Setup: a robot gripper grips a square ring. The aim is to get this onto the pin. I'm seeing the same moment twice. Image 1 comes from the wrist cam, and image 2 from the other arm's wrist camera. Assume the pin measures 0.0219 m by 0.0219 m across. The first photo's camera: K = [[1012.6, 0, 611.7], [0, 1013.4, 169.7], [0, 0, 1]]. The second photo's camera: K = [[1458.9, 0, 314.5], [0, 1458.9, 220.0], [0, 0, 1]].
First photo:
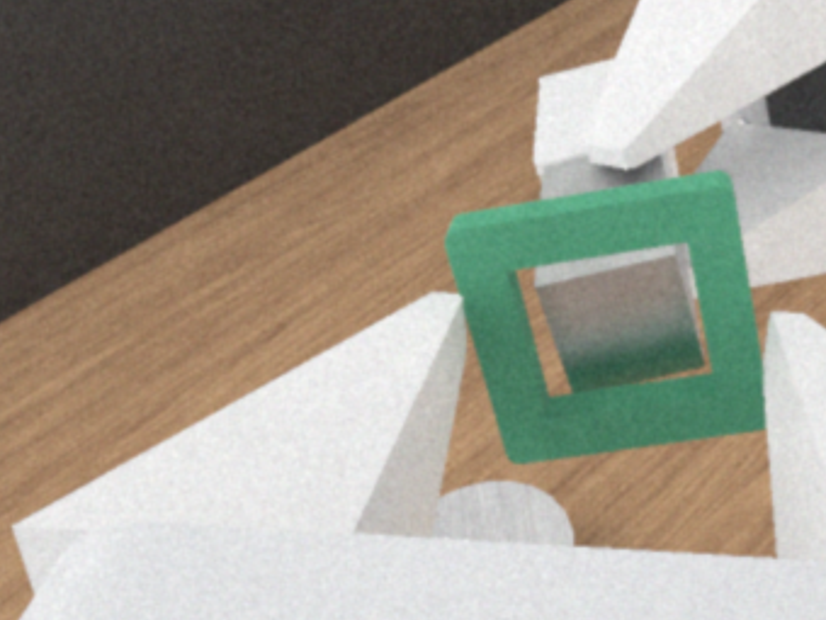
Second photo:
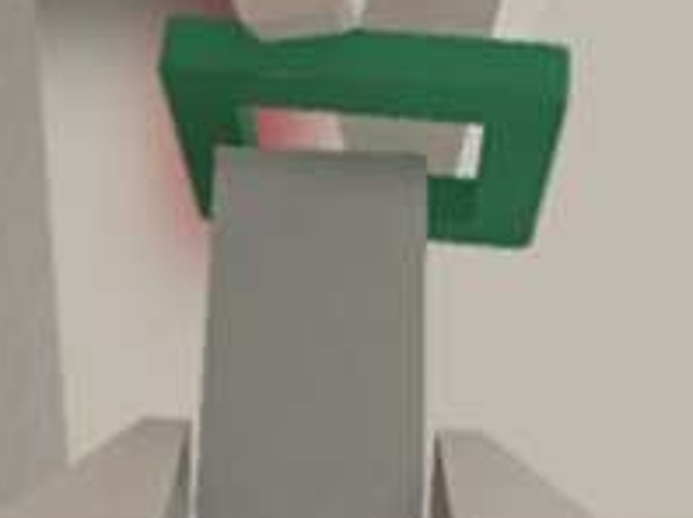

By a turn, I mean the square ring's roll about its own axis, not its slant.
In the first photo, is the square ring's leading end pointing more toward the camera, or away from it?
Away
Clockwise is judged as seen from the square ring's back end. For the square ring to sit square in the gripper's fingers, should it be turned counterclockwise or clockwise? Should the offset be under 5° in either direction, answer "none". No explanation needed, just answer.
Clockwise
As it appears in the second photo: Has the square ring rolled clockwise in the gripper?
Yes
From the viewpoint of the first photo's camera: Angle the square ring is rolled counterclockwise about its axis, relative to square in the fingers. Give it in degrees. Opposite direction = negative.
14
